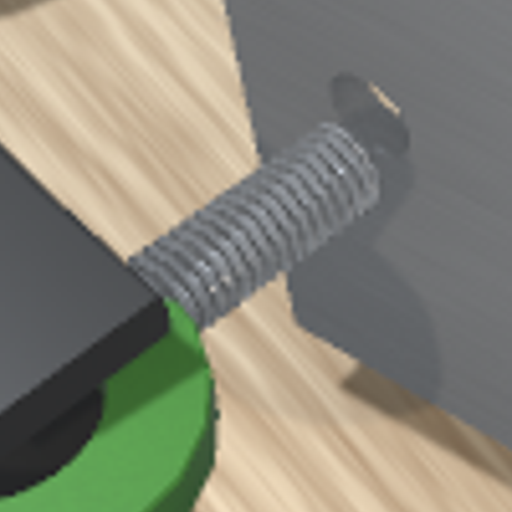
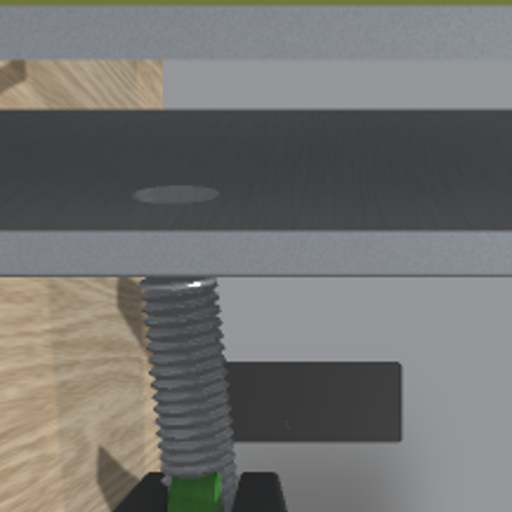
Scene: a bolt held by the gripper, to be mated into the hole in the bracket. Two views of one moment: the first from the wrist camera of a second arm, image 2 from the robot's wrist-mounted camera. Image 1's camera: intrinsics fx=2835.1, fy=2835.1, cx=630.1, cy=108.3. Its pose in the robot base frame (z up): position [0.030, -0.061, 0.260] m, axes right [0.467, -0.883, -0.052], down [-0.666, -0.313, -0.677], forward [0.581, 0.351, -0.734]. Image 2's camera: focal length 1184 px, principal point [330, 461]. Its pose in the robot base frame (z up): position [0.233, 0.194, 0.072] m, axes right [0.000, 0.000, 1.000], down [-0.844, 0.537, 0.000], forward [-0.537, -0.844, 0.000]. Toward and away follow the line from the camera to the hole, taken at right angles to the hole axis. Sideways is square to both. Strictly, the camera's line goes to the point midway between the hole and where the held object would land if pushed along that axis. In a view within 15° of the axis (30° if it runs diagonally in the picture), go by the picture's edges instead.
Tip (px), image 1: [349, 163]
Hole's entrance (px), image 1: [369, 115]
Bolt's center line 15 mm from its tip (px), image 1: [234, 246]
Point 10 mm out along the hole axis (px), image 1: [303, 178]
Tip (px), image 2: [178, 277]
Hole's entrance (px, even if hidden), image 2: [178, 235]
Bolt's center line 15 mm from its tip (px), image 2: [190, 395]
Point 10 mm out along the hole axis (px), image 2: [182, 316]
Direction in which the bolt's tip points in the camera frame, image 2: [-0.07, -0.95, -0.30]
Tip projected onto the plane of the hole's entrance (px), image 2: [175, 231]
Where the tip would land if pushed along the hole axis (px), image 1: [386, 127]

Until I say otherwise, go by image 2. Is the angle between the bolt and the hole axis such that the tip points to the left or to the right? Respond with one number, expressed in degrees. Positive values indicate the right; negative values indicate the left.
-3

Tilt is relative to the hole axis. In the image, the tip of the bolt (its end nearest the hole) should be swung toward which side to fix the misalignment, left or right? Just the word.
right

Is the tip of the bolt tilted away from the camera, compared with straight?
Yes

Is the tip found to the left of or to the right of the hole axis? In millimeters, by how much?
Left, 0.3 mm

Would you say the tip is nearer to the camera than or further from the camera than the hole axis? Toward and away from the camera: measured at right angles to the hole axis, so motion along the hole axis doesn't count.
Further

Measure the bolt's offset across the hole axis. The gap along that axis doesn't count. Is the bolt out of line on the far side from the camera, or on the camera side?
On the far side from the camera, 2.2 mm.

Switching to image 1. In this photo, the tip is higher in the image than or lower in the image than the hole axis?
Lower

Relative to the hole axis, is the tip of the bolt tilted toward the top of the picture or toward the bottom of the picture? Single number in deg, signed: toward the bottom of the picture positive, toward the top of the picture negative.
+8

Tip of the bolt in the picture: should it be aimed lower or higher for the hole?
higher
